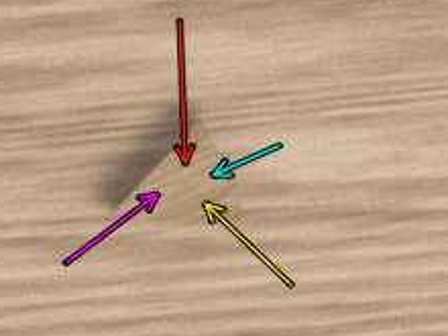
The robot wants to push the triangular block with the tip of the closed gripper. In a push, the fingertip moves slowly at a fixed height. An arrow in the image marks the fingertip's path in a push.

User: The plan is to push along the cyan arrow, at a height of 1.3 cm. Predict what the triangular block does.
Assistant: It slides along with almost no turn.
